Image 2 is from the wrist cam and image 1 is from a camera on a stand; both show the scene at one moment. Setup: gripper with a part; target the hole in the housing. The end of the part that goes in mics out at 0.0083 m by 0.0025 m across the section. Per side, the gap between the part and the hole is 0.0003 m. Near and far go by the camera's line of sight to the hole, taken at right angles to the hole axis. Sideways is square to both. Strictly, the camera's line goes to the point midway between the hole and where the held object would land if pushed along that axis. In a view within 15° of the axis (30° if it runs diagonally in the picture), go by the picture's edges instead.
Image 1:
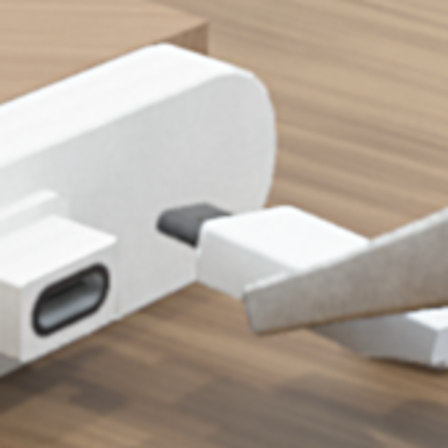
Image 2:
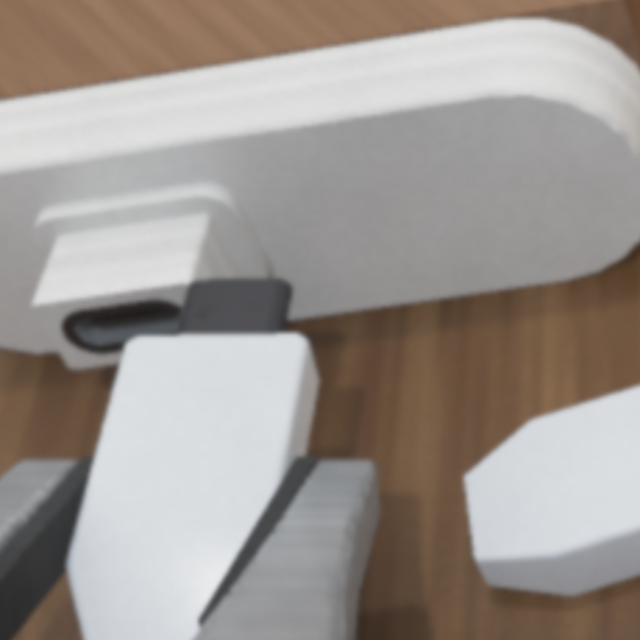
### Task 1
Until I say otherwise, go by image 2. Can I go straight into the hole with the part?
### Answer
Not yet. Swing the part's tail end 2 degrees left and 3 degrees closer to the camera, pivoting on its leading end. Roll it 11 degrees counterclockwise, as seen from its tail end. Move the part 7.5 mm left and 11.3 mm farther from the camera. Then slide it straight in.
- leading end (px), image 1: [181, 216]
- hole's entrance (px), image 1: [71, 299]
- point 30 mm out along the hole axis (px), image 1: [327, 398]
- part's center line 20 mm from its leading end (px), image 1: [348, 290]
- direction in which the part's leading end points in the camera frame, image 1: [-0.83, -0.36, 0.42]
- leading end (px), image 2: [240, 286]
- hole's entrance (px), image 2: [128, 326]
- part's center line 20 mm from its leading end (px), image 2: [191, 501]
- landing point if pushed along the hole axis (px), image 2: [247, 261]
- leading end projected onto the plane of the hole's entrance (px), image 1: [158, 208]
